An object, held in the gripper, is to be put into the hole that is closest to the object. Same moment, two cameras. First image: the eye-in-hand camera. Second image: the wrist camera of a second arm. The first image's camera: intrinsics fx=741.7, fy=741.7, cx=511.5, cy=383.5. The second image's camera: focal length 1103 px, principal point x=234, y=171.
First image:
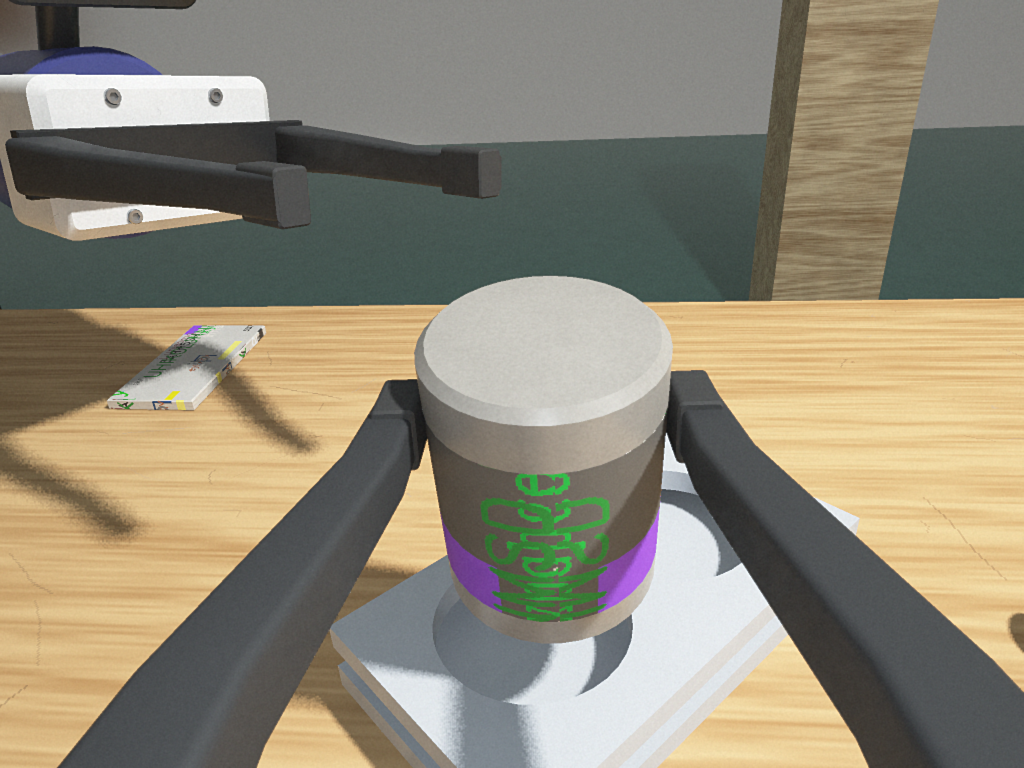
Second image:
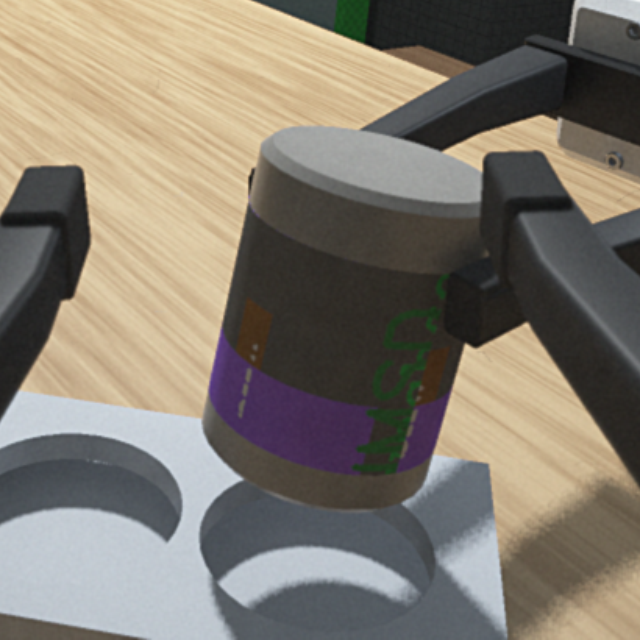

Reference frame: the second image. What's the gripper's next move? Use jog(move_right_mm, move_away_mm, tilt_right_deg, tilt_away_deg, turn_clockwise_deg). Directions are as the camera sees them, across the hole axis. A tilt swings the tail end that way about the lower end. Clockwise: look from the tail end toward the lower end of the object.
jog(3.4, -4.2, -6, -6, 0)
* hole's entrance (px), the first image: x=532, y=619
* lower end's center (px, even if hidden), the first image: x=551, y=559
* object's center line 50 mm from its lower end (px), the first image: x=544, y=391
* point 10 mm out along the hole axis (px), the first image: x=530, y=589
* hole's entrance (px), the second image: x=316, y=542
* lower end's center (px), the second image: x=312, y=448
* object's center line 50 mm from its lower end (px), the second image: x=367, y=226
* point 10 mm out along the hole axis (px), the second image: x=321, y=503
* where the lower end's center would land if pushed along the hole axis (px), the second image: x=302, y=526
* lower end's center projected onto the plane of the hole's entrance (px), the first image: x=553, y=621
